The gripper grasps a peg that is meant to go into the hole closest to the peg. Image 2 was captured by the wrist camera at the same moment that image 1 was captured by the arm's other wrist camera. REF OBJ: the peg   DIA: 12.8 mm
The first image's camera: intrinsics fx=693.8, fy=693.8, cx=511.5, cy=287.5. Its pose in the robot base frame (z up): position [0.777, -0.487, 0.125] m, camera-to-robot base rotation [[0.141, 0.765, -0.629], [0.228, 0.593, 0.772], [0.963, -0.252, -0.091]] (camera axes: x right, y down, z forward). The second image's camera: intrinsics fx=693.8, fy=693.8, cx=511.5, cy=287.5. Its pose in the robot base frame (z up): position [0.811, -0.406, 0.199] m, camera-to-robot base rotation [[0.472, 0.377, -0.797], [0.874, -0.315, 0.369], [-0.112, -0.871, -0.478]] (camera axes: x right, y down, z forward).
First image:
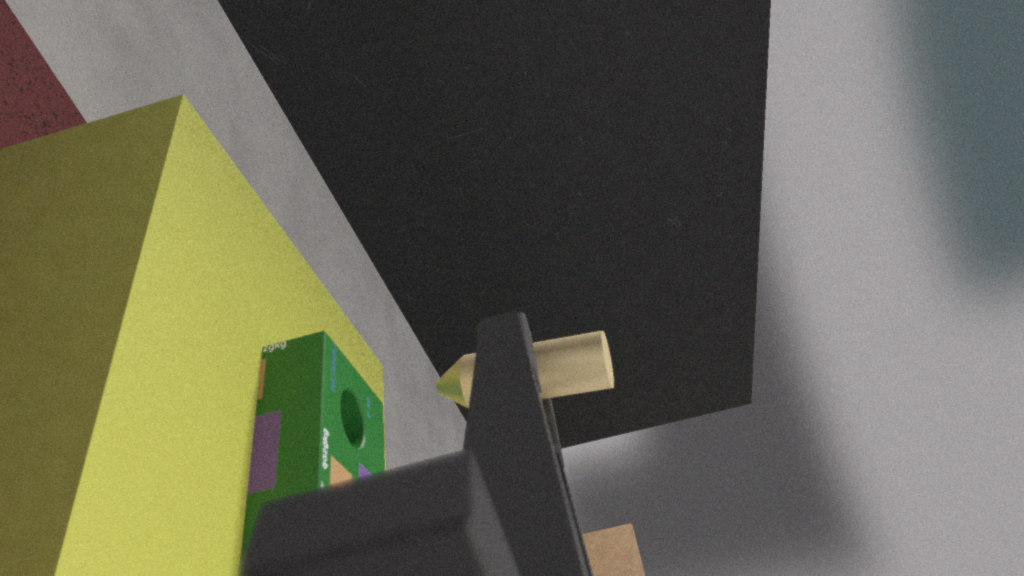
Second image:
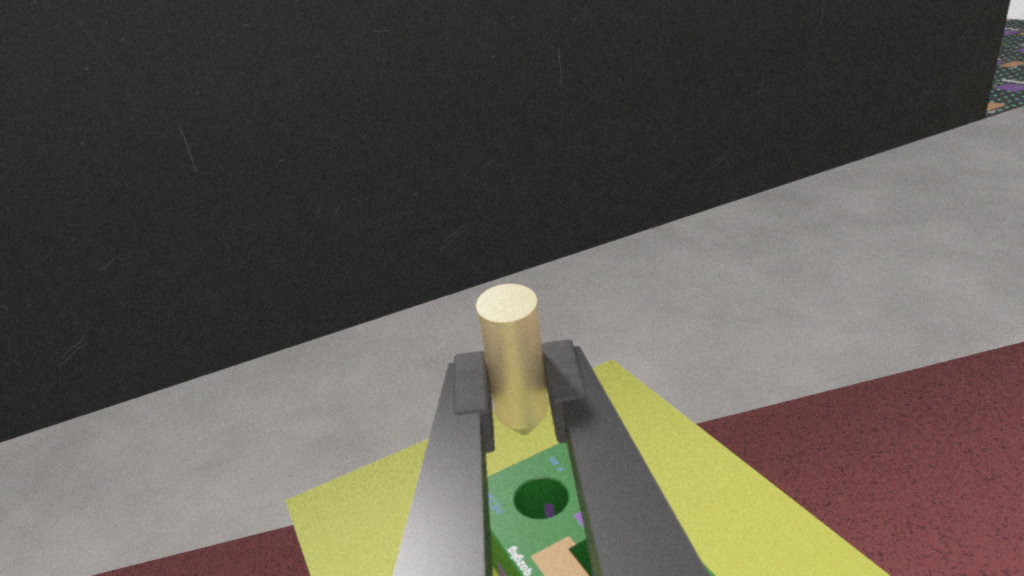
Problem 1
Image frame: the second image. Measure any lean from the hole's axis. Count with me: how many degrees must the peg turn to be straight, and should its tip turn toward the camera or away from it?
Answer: 8 degrees, toward the camera.
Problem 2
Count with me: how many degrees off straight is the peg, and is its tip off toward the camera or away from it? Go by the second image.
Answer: 8 degrees, away from the camera.
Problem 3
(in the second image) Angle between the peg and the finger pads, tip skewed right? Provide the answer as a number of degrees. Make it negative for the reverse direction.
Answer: 0
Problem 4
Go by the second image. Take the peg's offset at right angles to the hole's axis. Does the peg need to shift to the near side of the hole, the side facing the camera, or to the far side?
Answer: near
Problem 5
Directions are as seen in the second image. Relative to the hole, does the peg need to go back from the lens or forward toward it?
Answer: Forward toward the lens, 1 mm.
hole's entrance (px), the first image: (353,418)
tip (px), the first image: (438,387)
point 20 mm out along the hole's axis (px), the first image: (433,398)
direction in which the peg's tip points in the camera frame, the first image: [-0.96, 0.19, 0.22]
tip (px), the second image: (524,430)
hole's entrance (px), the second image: (541,497)
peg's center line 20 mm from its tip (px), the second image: (516,371)
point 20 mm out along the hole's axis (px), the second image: (533,437)
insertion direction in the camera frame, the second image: [0.11, 0.87, 0.48]
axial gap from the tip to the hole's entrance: 22 mm
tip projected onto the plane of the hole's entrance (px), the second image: (533,495)
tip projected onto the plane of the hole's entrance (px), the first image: (351,409)
